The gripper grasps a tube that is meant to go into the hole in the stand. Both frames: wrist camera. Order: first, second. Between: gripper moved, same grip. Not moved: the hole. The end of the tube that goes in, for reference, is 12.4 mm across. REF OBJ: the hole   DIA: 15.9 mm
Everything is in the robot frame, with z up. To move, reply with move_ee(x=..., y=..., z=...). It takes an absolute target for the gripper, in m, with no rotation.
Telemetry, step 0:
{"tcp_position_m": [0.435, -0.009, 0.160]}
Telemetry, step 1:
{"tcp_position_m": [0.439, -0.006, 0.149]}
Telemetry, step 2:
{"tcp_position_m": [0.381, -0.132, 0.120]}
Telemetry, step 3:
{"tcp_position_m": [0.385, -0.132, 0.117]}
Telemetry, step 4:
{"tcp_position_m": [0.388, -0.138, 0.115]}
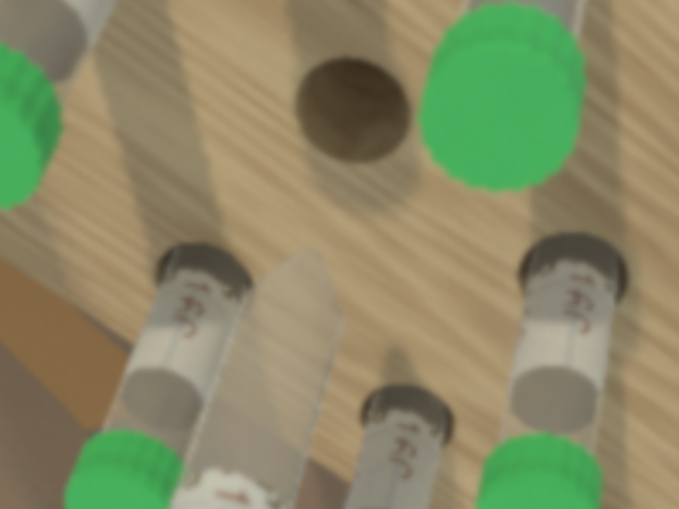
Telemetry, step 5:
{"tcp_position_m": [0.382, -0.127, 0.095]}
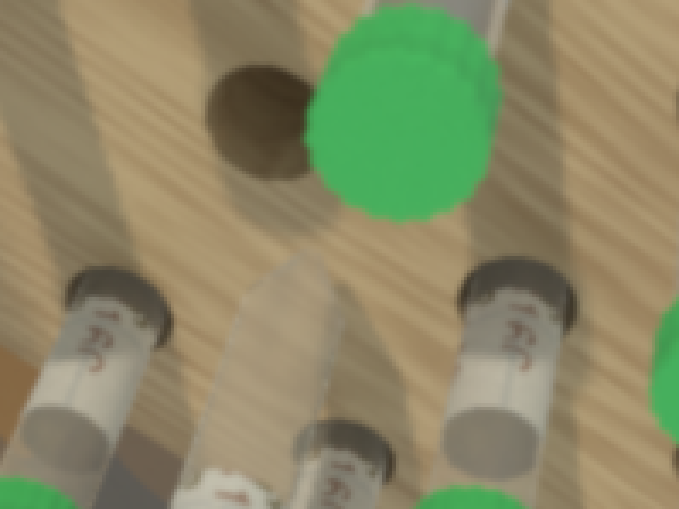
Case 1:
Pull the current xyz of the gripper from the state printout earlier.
[0.382, -0.127, 0.095]
